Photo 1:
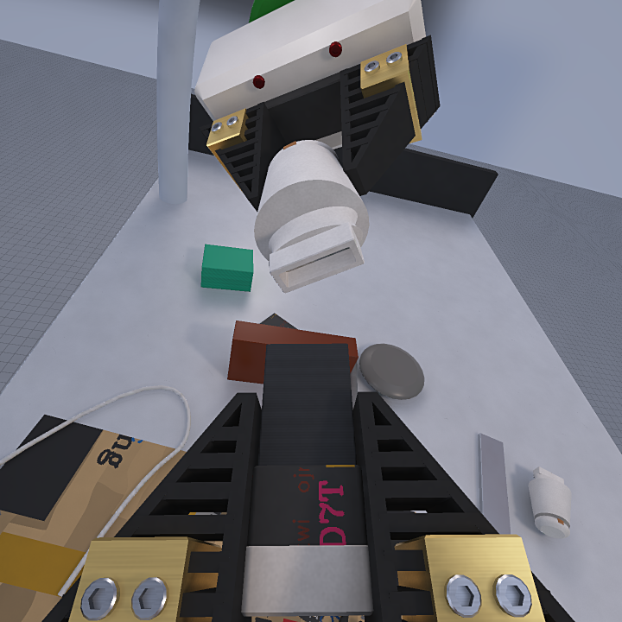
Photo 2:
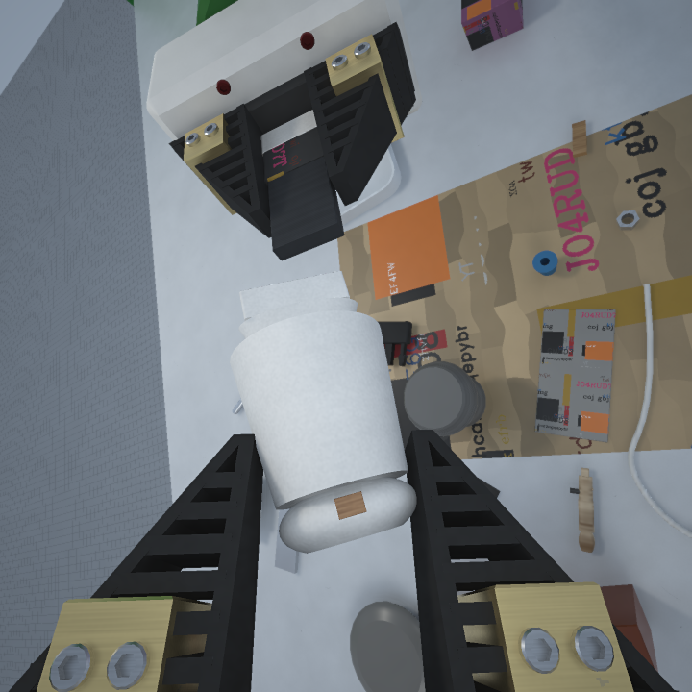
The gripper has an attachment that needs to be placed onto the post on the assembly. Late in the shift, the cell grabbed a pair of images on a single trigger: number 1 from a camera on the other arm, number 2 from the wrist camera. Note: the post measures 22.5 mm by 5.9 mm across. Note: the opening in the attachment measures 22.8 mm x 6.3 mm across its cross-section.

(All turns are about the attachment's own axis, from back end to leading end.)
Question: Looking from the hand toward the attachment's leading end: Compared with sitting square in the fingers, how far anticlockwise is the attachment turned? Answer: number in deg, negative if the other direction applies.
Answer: -1
